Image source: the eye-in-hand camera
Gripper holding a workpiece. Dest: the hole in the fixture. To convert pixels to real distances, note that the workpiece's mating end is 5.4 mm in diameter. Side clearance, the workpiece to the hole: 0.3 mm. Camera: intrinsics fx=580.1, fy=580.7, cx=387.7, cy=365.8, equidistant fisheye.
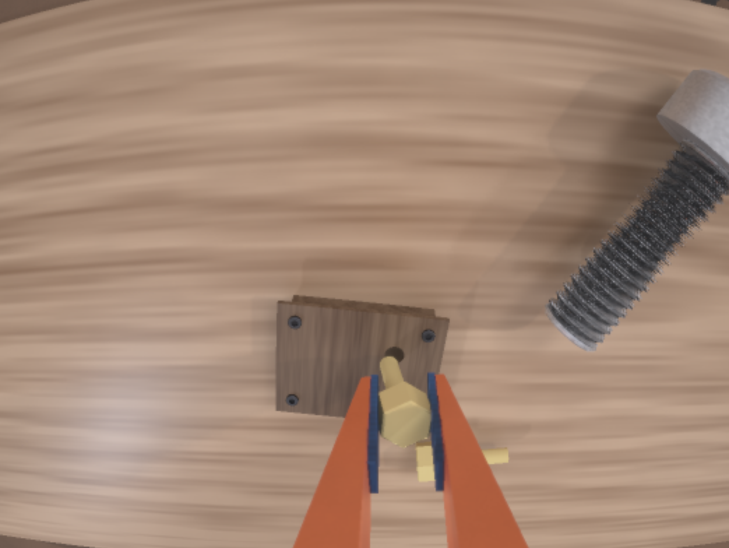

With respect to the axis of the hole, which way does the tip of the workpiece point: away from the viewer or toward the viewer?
Away
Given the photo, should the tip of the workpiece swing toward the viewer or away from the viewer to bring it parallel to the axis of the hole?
Toward
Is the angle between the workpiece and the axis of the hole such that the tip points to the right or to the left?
Left
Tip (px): (388, 364)
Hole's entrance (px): (394, 355)
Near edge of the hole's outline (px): (394, 346)
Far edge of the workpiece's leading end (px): (388, 372)
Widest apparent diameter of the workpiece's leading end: 18 px
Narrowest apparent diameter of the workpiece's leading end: 16 px
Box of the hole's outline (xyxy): [384, 346, 404, 363]
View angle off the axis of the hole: 32.6 degrees
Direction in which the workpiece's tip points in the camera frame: [-0.14, -0.48, 0.87]
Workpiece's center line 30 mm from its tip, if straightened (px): (388, 428)
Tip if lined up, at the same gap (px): (394, 359)
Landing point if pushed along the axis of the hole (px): (388, 360)
